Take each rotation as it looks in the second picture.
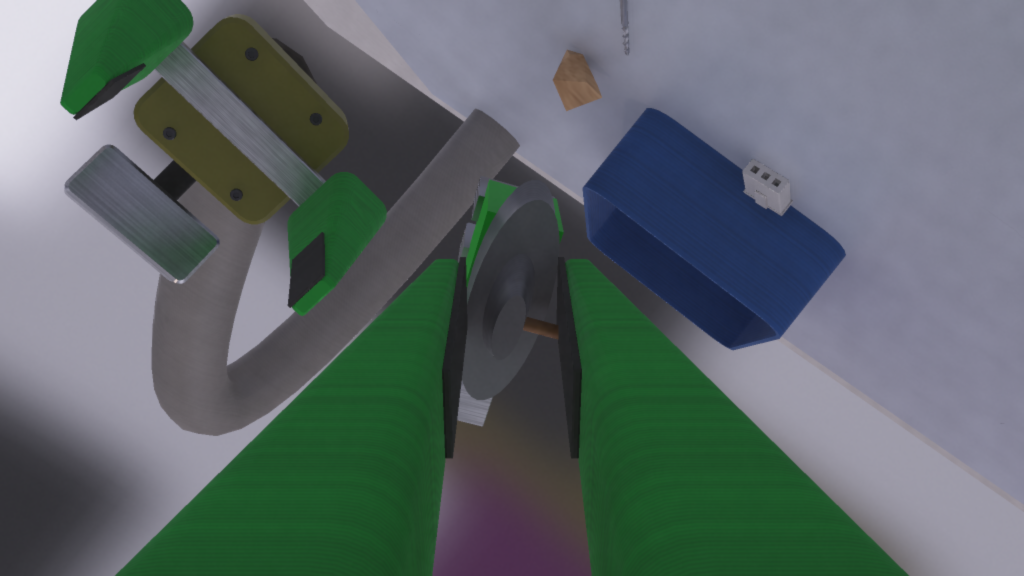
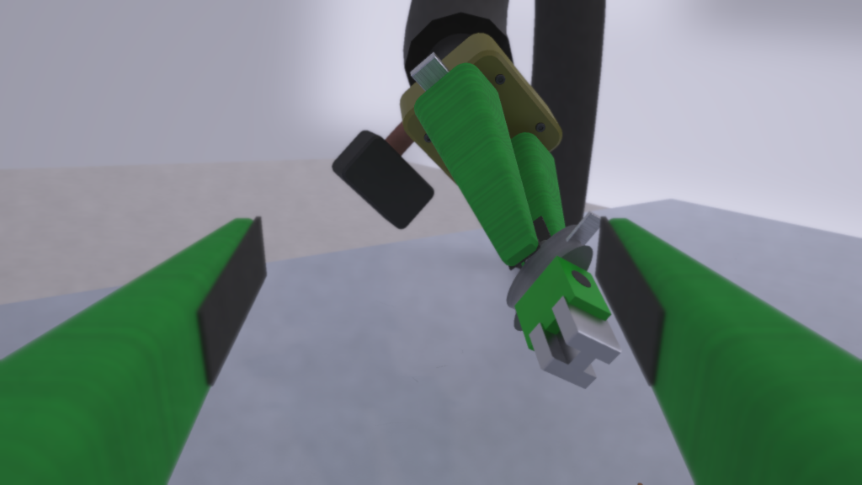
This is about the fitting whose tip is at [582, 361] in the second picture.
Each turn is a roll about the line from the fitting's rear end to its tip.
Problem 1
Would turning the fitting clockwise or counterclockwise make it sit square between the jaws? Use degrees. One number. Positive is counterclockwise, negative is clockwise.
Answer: -17

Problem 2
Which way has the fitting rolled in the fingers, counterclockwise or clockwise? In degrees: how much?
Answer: counterclockwise, 17°
